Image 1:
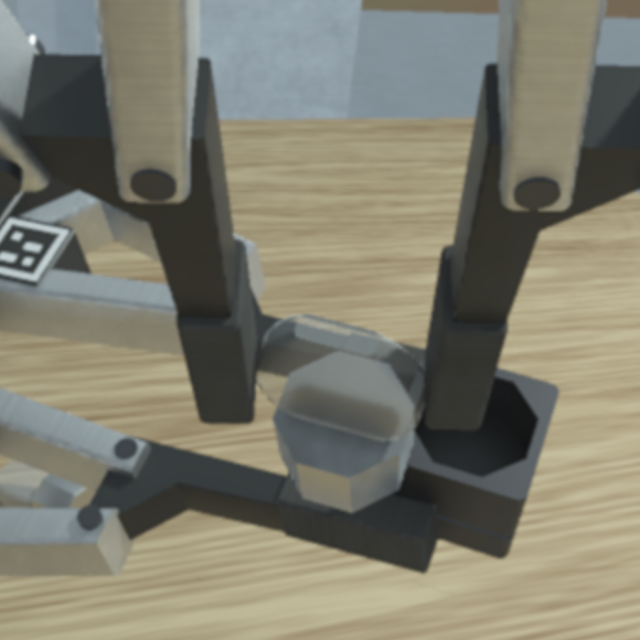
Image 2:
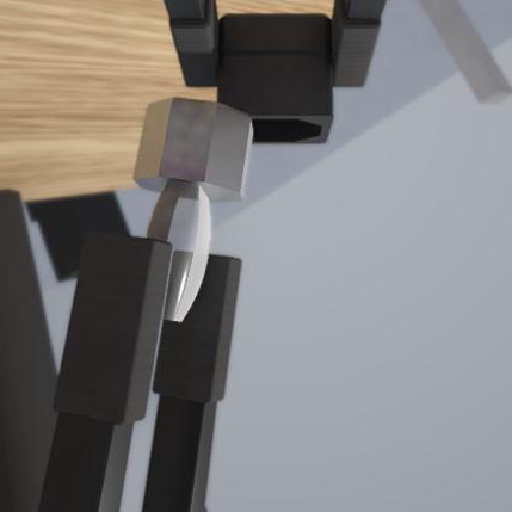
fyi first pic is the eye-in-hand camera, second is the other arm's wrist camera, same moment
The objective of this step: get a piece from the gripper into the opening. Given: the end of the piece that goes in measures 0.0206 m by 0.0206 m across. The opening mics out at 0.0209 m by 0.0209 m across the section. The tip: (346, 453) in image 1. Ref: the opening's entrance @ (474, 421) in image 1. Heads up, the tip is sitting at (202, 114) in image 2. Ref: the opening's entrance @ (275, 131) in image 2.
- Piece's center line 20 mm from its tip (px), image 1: (342, 399)
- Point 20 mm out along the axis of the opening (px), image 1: (489, 352)
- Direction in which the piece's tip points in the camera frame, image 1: [0.05, 0.43, 0.90]
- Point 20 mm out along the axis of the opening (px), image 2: (275, 220)
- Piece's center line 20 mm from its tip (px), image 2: (185, 213)
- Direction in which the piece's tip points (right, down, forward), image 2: [0.13, -0.94, 0.32]
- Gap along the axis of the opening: 1.4 mm
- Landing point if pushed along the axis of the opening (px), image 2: (202, 107)
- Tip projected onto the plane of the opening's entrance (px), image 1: (346, 457)

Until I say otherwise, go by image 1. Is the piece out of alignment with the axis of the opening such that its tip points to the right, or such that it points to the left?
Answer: Right

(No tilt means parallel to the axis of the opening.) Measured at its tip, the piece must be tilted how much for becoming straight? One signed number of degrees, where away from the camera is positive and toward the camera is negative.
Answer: -7.1°

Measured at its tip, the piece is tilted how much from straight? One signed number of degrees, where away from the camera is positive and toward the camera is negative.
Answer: +7.1°

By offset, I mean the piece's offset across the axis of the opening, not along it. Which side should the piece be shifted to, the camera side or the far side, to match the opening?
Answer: The far side, 10.8 mm.

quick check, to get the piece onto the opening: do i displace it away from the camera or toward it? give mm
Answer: away from the camera, 10.8 mm

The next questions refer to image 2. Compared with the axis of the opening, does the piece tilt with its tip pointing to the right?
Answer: Yes

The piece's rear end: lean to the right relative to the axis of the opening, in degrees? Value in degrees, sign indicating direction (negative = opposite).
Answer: -7.4

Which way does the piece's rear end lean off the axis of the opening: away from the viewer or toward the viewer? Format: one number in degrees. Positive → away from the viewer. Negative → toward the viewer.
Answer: -0.5

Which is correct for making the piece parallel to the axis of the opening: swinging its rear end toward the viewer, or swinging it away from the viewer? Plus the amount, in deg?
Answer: 0.5 deg away
